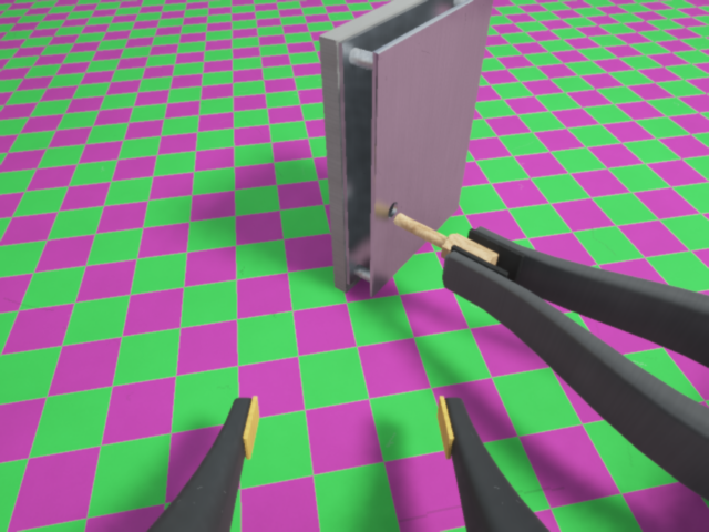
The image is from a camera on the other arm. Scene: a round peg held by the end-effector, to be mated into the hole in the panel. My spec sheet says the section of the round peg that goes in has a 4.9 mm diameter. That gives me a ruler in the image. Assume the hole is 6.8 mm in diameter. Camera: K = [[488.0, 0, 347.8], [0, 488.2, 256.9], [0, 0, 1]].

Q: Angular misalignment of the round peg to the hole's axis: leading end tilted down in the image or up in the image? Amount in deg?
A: 3° up
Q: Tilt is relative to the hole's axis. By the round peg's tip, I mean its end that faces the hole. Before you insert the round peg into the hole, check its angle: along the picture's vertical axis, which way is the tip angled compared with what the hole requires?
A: Up
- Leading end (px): [397, 218]
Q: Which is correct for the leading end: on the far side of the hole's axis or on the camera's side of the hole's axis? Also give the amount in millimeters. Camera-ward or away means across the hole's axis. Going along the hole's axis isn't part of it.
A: 3.0 mm to the far side
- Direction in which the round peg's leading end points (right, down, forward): [-0.74, -0.45, 0.50]
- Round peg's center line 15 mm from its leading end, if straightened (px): [430, 233]
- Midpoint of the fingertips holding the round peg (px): [457, 254]
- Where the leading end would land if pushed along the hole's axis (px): [393, 216]
